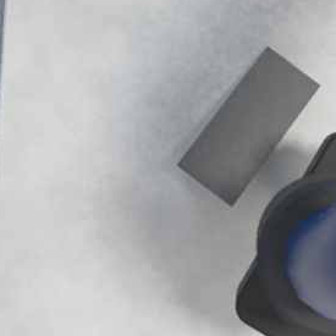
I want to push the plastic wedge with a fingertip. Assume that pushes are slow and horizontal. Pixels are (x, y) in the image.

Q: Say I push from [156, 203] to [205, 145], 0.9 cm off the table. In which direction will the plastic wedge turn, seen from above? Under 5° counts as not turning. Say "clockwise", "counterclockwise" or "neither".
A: clockwise
